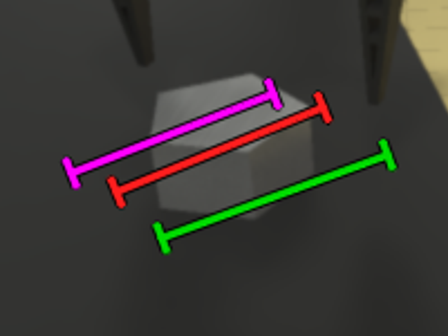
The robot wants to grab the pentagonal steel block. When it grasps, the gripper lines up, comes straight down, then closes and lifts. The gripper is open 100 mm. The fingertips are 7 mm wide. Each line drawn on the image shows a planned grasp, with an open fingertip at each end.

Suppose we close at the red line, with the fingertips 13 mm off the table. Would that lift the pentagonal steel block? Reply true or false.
true
